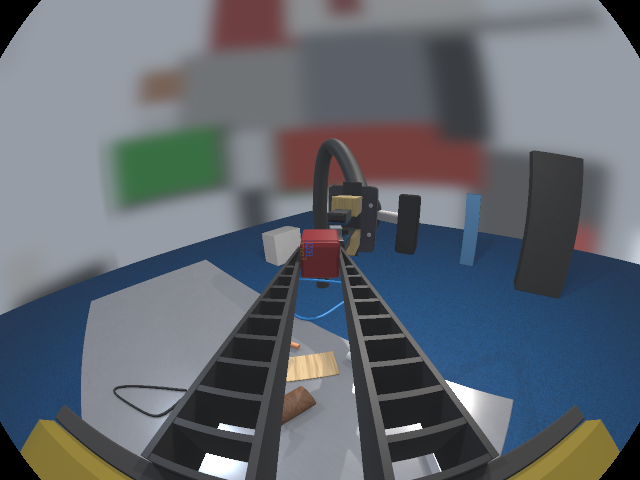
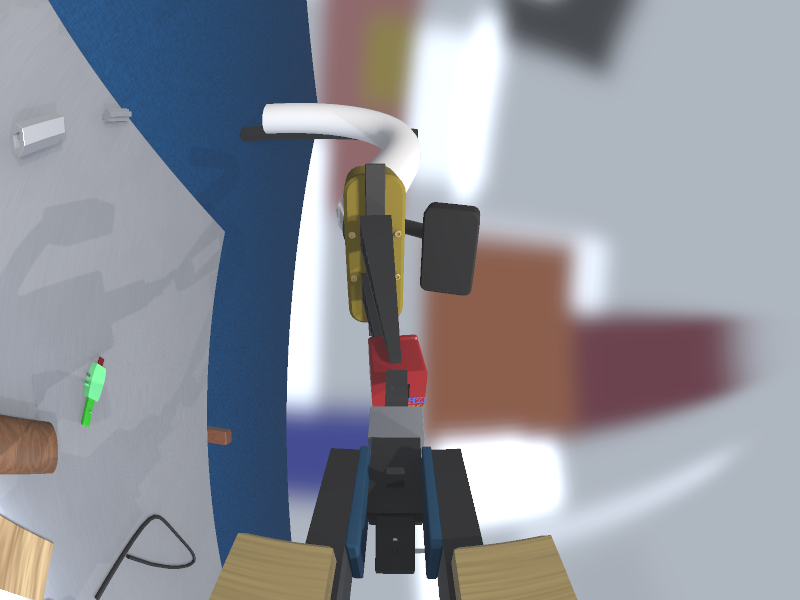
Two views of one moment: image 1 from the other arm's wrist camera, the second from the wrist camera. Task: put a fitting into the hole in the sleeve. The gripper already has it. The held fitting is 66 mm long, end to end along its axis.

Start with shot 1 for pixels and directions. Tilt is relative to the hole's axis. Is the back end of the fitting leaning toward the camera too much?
No
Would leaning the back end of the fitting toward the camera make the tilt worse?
No
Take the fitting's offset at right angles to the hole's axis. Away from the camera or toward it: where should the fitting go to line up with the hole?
Toward it
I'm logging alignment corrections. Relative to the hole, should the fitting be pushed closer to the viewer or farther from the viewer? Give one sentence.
It should be pushed closer to the viewer.
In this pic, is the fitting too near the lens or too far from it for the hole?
Too far
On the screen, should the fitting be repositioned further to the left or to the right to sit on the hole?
It should be repositioned further to the left.
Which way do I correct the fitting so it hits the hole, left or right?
left
